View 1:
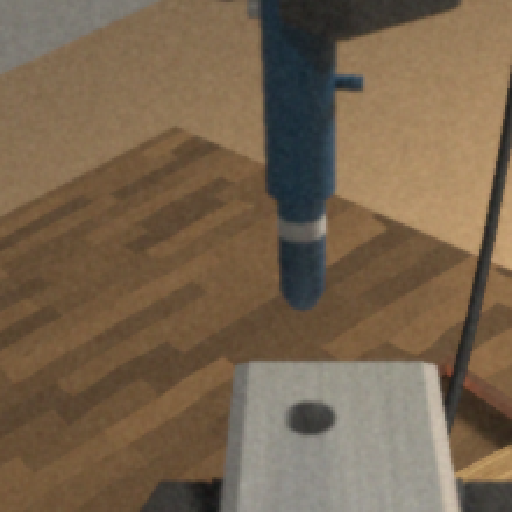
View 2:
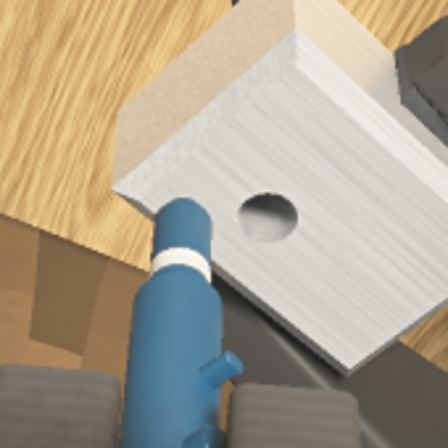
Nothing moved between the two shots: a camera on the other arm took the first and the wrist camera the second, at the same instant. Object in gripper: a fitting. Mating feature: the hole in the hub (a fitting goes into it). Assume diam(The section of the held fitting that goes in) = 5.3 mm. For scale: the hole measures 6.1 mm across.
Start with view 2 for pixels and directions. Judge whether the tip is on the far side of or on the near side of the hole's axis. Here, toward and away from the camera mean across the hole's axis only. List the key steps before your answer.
View 2: tip at (183, 212), hole at (267, 218)
View 1: tip at (302, 302), hole at (309, 417)
Let g be the gap along the axis, d the offset away from view 2's camera, and s the offset to the right in view 2
s ≈ -8.0 mm
In view 2 it looks -1.0 mm out along the axis: 0.57 g + 0.82 d + 0.04 s = -1.0
In view 1 it looks 13.5 mm out along the axis: 0.76 g - 0.46 d - 0.45 s = 13.5
Solving: g = 8.8 mm, d = -7.0 mm
So: Near side

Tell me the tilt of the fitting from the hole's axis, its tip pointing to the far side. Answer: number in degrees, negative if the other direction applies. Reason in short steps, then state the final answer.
Tip at (183, 212)
30 mm back along its center line: (170, 429)
If it were straight, that would be at (178, 433)
The difference has a component of 3.6 px to the near side
At about 9.6 px/mm, that's 3.6 / 9.6 = 0.4 mm
Its back end leans asin(0.4 / 30) = 1° that way, so its tip points to the far side
So: 1
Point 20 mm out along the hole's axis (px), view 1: (309, 268)
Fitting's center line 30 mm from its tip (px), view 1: (298, 50)
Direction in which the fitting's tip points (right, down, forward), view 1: [0.01, 0.82, 0.57]
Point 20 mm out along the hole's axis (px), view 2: (273, 346)
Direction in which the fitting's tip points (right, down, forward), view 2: [0.02, -0.61, 0.79]
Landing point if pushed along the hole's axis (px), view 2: (184, 160)
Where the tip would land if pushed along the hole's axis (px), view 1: (302, 362)
